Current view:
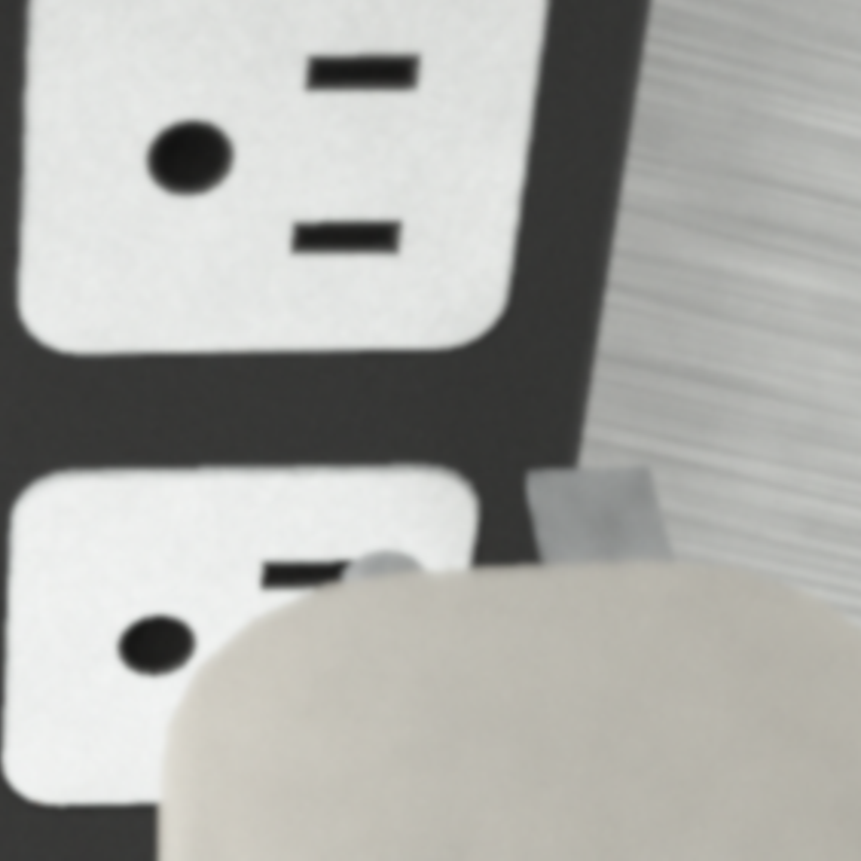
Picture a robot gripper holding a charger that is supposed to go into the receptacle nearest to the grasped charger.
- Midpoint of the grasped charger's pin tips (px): [492, 573]
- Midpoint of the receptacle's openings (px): [277, 157]
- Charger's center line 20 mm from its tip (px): [538, 838]
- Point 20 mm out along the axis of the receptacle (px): [331, 325]
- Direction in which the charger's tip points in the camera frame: [0.08, -0.47, 0.88]
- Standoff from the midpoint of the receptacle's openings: 38 mm
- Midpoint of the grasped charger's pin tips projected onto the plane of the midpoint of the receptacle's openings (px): [364, 215]

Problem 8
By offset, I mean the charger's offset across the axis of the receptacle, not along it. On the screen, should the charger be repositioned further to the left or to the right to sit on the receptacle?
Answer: It should be repositioned further to the left.

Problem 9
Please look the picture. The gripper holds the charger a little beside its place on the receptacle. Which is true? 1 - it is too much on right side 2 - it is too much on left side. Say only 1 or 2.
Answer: 1

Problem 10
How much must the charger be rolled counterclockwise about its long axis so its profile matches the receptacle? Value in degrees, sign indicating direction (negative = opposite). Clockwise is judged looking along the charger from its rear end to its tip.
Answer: -7

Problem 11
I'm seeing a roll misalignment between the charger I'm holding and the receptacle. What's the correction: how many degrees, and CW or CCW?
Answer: 7° CW

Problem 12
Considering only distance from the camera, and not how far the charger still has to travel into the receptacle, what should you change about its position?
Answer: Move it closer to the camera
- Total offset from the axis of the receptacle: 8 mm
